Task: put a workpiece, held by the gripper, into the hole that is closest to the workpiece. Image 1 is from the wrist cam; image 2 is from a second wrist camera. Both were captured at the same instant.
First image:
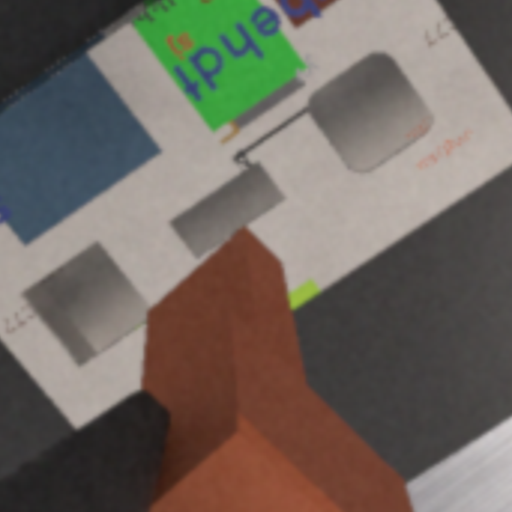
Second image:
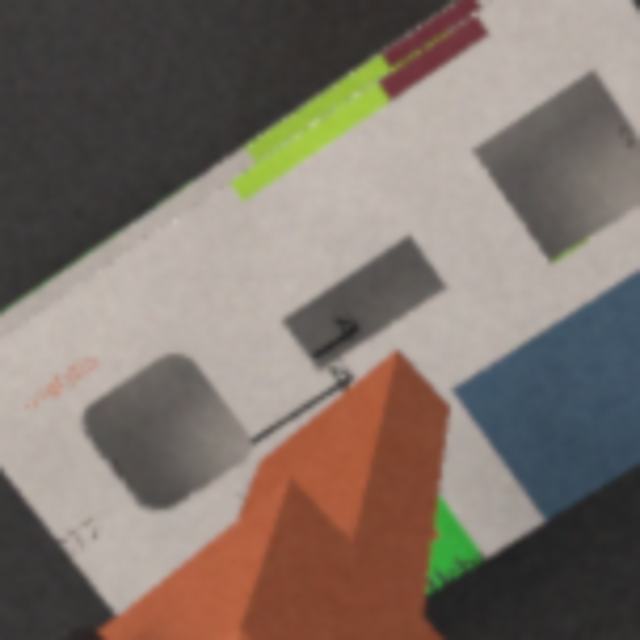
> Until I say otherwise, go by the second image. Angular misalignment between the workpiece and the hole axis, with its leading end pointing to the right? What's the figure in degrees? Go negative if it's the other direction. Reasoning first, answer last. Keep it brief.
Leading end at (354, 433)
30 mm back along its center line: (324, 545)
If it were straight, that would be at (343, 543)
The difference has a component of 18.5 px to the left
At about 10.51 px/mm, that's 18.5 / 10.51 = 1.8 mm
Its rear end leans asin(1.8 / 30) = 3° that way, so its leading end points to the right
Answer: 3
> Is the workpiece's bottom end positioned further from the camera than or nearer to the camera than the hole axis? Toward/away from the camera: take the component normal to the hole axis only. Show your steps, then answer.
The second image: leading end at (354, 433), hole at (364, 305)
The first image: leading end at (215, 287), hole at (227, 210)
Let g be the gap along the axis, d the offset away from the second image's camera, and s the offset to the right in the second image
s ≈ 0.4 mm
In the second image it looks 14.2 mm out along the axis: 0.28 g + 0.96 d = 14.2
In the first image it looks 12.1 mm out along the axis: 0.3 g - 0.95 d + 0.04 s = 12.1
Solving: g = 45.3 mm, d = 1.6 mm
Answer: Further
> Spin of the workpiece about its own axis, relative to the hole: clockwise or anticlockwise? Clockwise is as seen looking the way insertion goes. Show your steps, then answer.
Across its leading end, its midline runs from (327, 405) to (380, 462)
Matched to the hole, that would run from (331, 402) to (376, 465)
So it's rolled about 7° anticlockwise
Answer: Anticlockwise
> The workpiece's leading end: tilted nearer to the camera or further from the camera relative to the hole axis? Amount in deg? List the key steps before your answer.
Leading end at (354, 433)
30 mm back along its center line: (324, 545)
If it were straight, that would be at (343, 543)
The difference has a component of 4.6 px further from the camera
At about 9.7 px/mm, that's 4.6 / 9.7 = 0.5 mm
Its rear end leans asin(0.5 / 30) = 1° that way, so its leading end points nearer to the camera
Answer: Nearer, 1°
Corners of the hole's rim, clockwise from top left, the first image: (167, 222), (258, 160), (286, 198), (196, 259)
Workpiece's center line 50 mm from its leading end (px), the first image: (221, 429)
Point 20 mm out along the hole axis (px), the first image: (223, 245)
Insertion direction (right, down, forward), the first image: [-0.04, -0.27, 0.96]
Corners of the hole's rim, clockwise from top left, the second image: (279, 320), (410, 234), (449, 289), (319, 374)
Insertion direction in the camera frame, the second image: [0.04, -0.28, 0.96]
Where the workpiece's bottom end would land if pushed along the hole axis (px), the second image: (365, 316)
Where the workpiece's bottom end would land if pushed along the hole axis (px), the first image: (225, 202)
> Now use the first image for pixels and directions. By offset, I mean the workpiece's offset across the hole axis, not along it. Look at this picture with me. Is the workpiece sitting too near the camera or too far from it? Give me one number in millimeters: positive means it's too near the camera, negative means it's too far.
+1.6 mm
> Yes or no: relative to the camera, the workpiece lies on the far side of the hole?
No
